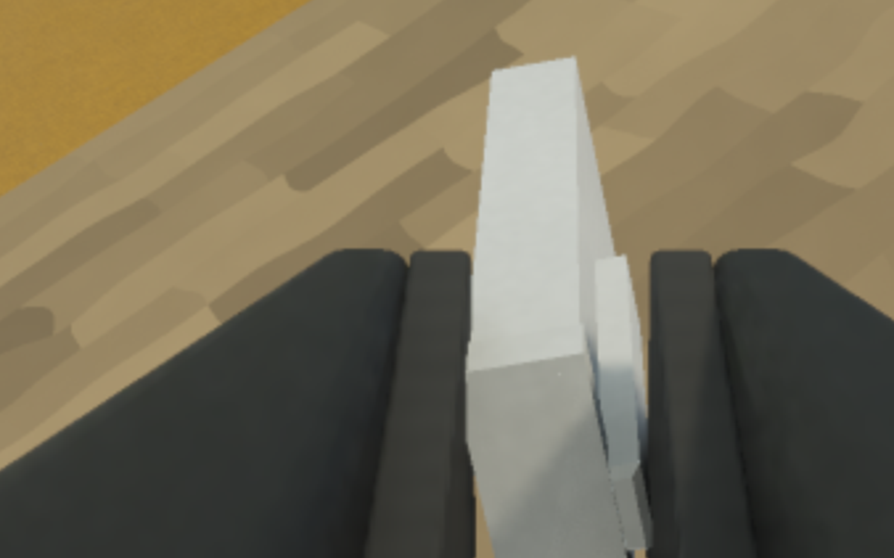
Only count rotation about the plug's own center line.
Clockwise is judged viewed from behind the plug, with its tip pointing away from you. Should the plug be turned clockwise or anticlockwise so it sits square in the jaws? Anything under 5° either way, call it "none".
Clockwise
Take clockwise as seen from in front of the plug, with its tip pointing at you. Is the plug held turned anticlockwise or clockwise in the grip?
Clockwise
